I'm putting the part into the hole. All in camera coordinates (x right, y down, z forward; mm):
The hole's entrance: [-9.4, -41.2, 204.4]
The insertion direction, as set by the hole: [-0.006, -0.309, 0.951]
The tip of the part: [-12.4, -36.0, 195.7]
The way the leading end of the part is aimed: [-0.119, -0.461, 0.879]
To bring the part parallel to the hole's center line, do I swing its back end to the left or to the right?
Left

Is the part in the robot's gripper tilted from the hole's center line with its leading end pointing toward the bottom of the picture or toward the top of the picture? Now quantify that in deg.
Up, 9.6°

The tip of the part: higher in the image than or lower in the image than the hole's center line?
Lower

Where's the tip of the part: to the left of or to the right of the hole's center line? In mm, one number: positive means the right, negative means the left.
-3.1
